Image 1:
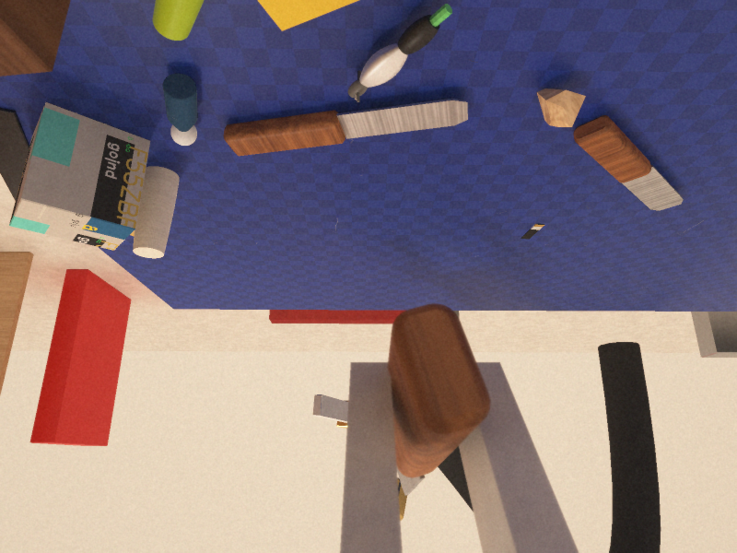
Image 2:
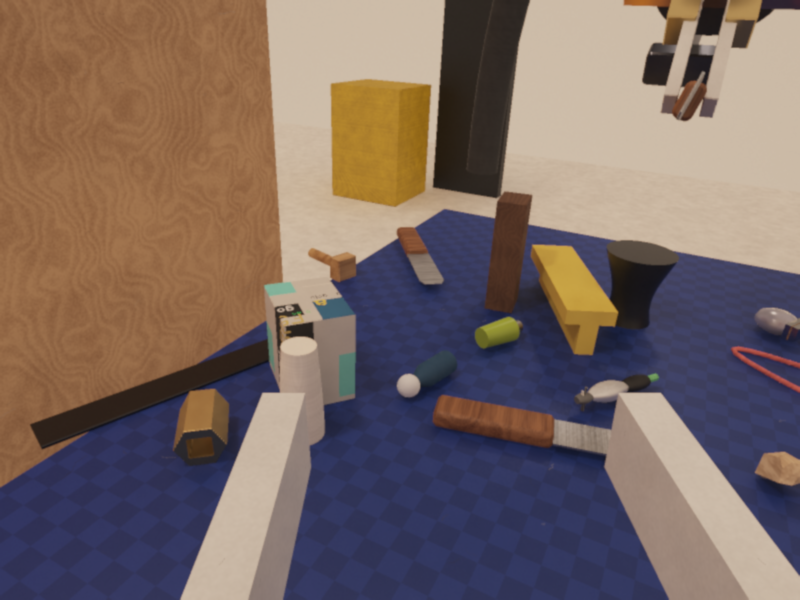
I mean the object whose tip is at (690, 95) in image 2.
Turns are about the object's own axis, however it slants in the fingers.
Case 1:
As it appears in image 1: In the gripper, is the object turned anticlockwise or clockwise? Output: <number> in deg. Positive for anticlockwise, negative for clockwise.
16.1
